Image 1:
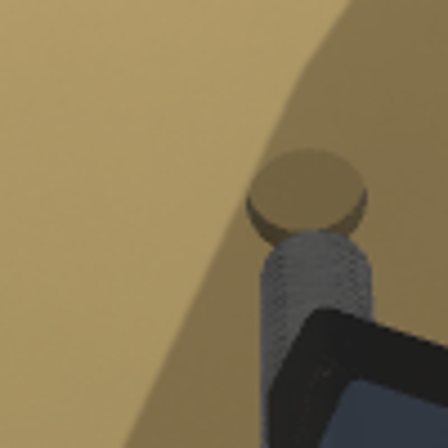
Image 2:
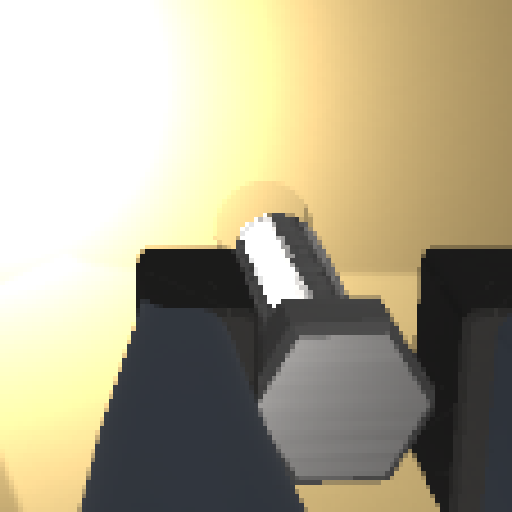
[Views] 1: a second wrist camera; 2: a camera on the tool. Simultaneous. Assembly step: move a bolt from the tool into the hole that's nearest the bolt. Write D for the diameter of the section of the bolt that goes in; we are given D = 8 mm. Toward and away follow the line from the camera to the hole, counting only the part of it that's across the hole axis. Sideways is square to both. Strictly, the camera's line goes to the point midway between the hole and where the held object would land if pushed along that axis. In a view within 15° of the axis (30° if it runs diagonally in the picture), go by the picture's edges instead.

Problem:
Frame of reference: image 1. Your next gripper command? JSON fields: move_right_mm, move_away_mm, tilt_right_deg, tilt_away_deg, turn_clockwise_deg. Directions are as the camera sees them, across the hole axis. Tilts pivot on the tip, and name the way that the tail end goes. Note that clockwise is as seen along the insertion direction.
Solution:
{"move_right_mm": -0.4, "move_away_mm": -0.2, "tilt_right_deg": 0, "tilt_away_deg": 0, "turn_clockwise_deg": 0}
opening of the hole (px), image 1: (306, 202)
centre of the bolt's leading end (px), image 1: (314, 274)
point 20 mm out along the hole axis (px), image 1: (312, 350)
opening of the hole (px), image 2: (262, 226)
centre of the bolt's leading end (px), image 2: (276, 254)
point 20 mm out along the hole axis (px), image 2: (291, 294)
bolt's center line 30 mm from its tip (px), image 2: (328, 374)
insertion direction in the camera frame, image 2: [0.00, -0.30, 0.95]
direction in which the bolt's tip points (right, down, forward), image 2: [0.00, -0.30, 0.95]
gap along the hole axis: 10.1 mm
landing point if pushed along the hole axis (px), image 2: (262, 222)
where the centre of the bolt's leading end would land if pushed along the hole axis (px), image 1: (311, 203)
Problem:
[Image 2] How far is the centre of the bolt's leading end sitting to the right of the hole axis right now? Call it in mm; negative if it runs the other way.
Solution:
0.2
